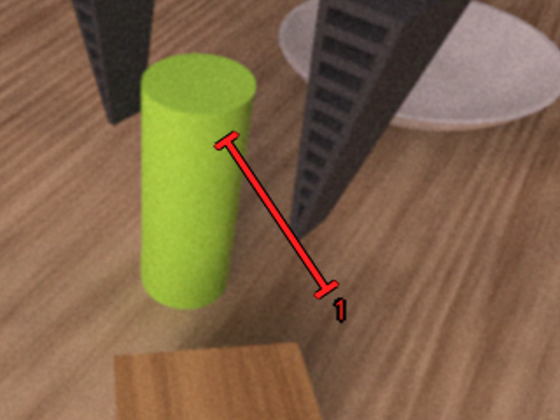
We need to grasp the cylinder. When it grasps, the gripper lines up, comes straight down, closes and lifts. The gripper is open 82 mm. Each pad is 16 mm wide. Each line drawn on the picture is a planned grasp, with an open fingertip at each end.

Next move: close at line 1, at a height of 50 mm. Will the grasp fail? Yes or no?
Yes
